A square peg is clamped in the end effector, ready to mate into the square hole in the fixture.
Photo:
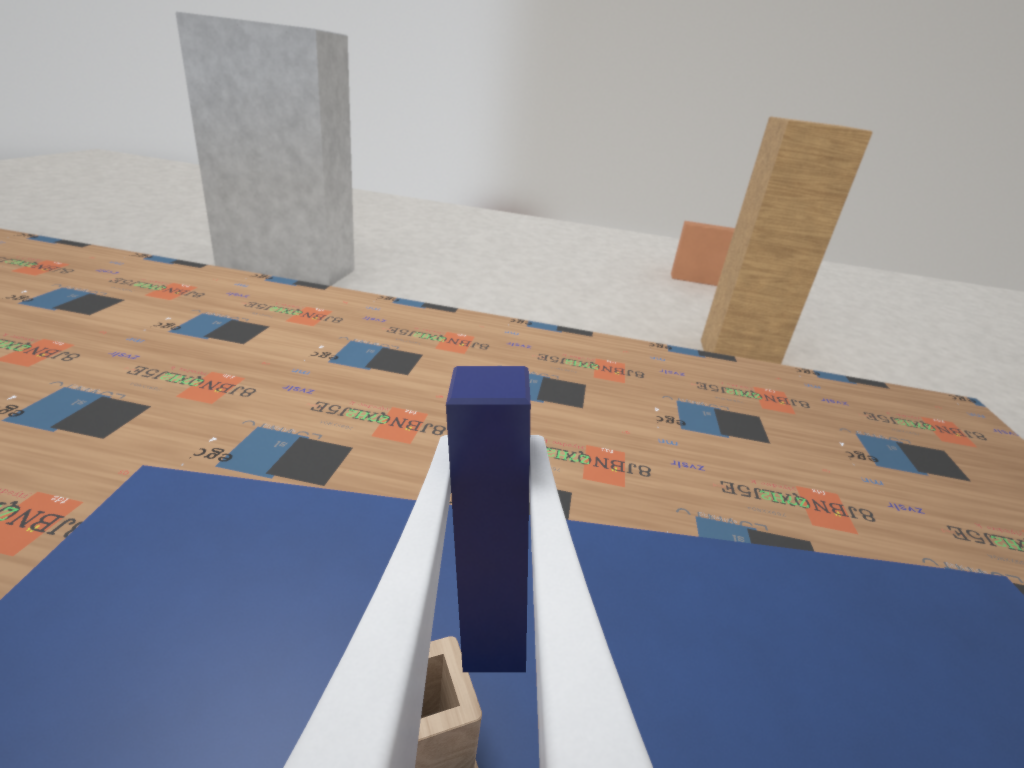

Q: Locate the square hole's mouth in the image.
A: (423, 687)

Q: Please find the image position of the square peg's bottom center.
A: (495, 646)

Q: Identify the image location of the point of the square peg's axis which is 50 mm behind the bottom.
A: (492, 533)

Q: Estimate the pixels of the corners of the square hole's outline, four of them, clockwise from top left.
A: (388, 669), (443, 653), (460, 705), (400, 725)

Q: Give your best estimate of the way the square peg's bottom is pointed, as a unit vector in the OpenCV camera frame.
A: [0.00, 0.89, 0.46]

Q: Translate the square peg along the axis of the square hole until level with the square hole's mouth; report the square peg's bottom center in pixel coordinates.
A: (487, 697)

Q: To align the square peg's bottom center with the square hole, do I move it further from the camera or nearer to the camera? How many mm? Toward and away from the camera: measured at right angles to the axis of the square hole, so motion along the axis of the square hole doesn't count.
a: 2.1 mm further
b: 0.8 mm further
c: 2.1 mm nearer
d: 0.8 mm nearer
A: a

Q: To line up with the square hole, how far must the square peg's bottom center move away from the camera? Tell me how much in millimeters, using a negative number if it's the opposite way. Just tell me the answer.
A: 2.1

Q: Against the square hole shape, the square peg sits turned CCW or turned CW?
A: CW

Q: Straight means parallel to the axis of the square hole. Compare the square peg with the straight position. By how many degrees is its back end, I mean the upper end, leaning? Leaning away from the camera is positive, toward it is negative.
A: +2°

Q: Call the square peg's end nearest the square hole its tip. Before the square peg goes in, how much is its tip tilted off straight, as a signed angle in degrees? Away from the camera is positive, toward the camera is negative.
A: -2°

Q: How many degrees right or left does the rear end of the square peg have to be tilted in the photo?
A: 6° right.

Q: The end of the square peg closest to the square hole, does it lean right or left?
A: It leans right.
